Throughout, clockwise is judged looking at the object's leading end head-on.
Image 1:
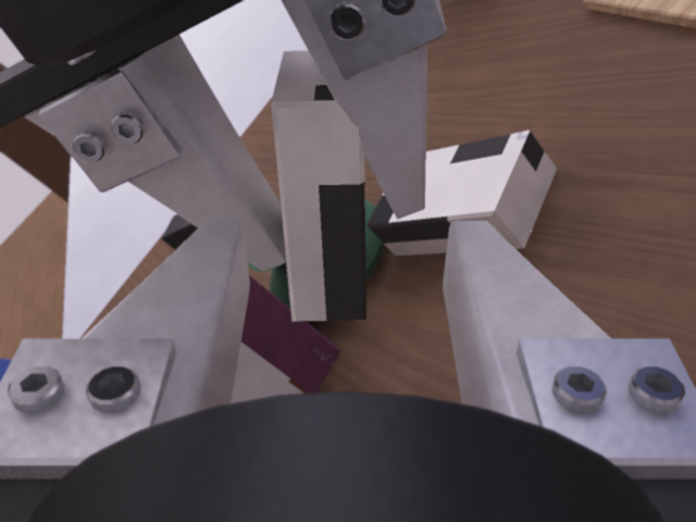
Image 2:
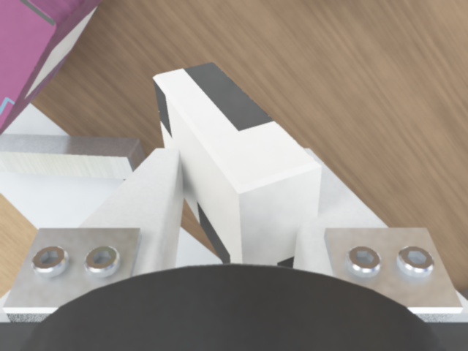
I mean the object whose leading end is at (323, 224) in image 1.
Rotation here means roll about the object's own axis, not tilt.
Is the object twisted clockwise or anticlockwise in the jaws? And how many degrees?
Clockwise, 24 deg
